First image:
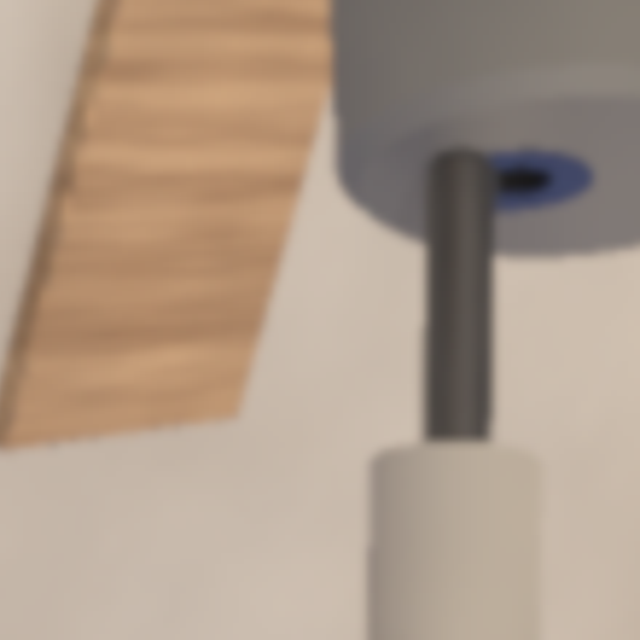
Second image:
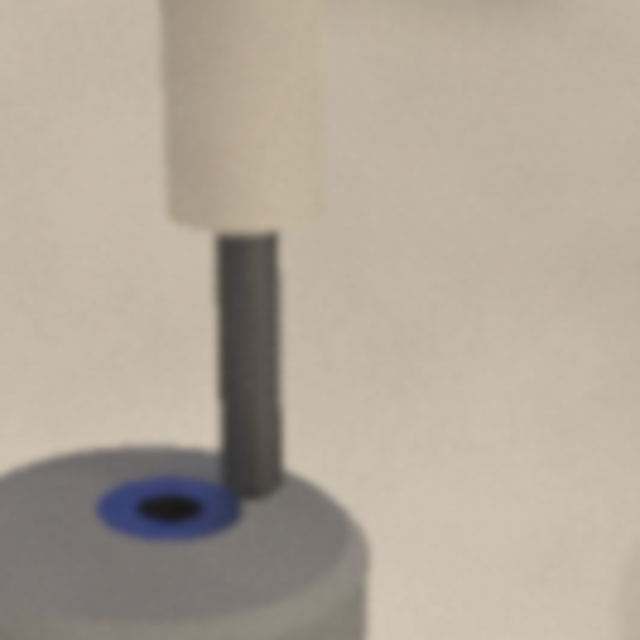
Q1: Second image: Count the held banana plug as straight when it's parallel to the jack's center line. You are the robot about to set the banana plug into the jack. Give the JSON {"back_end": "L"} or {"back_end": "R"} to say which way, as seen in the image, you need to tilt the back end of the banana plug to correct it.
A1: {"back_end": "R"}

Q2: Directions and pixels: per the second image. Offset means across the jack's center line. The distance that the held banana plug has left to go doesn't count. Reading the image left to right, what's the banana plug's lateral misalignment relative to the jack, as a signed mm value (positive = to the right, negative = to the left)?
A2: +5 mm

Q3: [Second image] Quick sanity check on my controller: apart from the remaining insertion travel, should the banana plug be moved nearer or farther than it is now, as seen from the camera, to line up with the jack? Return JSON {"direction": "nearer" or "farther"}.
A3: {"direction": "nearer"}

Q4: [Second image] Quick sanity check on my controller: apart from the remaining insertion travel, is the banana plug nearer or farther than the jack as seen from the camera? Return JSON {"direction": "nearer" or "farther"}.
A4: {"direction": "farther"}

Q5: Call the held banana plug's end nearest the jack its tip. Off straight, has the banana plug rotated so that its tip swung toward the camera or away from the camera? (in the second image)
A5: Toward the camera

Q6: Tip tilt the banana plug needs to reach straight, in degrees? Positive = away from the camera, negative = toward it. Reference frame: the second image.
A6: +4°

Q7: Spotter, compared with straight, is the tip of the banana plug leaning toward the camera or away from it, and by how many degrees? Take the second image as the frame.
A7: Toward the camera, 4°
